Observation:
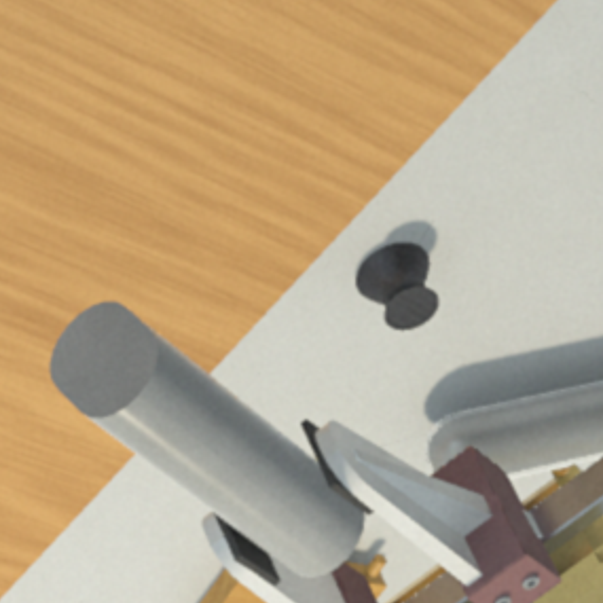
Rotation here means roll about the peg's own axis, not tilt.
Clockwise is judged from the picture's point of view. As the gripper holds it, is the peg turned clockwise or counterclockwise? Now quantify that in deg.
18° counterclockwise
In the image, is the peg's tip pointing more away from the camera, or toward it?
Toward
